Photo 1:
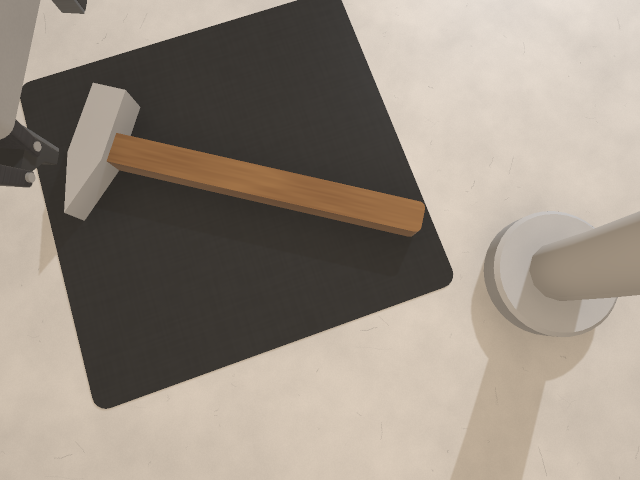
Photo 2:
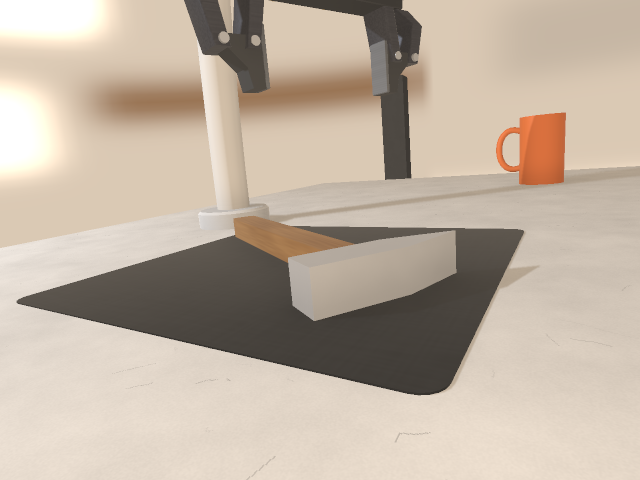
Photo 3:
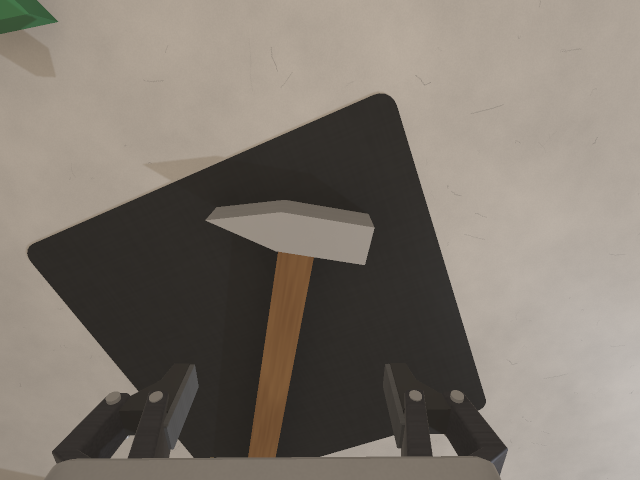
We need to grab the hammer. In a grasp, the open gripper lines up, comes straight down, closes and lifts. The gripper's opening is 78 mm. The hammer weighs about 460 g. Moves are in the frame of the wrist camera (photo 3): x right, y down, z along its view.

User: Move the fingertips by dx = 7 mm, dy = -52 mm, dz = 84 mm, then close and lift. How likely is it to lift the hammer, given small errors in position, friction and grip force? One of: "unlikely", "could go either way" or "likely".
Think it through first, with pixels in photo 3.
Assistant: Open fingertips: (252, 246) and (370, 246)
Their height above the table: 10 mm
Way in: clear.
The fingers overlap it by 16 mm from their tips.
Width at the pads: 64 mm
Once gripped, the pads press on it about 10° from head-on.
Weight: about 460 g
Center of mass: (300, 253), 13 mm horizontally from the middle of where it's gripped
The pads can hold that.
Answer: likely
